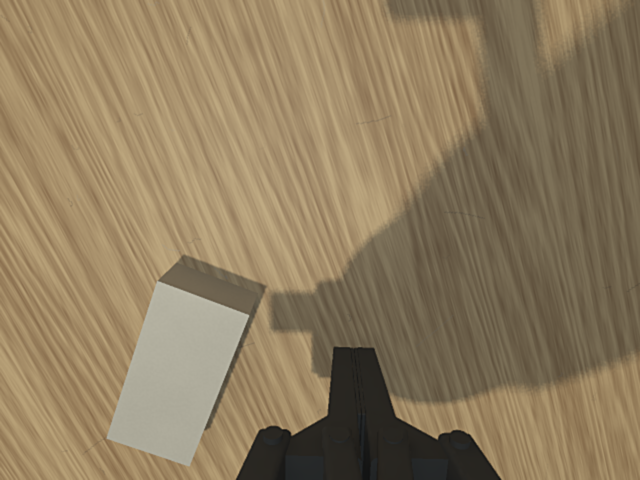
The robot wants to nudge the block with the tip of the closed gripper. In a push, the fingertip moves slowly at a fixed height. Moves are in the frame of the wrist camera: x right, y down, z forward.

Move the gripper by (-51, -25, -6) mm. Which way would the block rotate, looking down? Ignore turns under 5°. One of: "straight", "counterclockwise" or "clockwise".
counterclockwise
